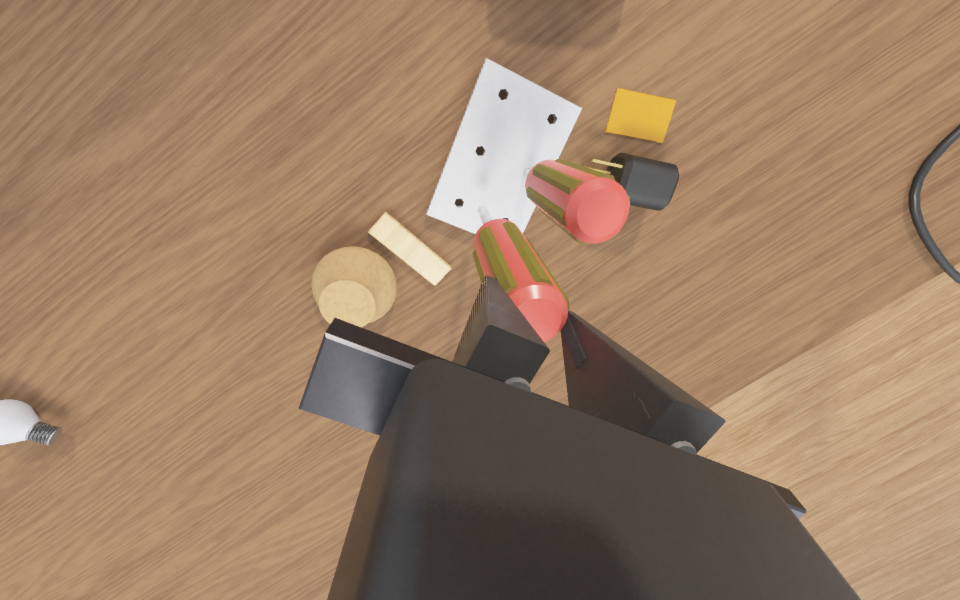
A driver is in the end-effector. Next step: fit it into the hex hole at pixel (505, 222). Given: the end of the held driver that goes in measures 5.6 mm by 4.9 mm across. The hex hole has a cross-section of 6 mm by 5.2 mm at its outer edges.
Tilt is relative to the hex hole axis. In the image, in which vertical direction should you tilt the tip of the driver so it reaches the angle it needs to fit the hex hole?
Down
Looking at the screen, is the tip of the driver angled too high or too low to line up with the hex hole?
Too high
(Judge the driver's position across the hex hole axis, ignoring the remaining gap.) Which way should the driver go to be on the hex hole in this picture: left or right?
right
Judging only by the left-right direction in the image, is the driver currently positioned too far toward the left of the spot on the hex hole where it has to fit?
Yes
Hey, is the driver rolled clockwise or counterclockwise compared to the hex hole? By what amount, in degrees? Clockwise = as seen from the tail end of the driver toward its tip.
1 deg clockwise
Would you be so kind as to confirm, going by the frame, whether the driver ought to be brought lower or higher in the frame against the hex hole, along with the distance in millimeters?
Lower, 11.5 mm
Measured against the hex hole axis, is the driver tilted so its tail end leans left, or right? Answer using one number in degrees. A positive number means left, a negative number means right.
-1
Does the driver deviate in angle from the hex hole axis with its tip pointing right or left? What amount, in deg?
1 deg left
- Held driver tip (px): (482, 209)
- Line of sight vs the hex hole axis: 17 deg
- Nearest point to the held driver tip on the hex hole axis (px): (510, 228)
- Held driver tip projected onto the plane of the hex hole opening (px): (478, 203)
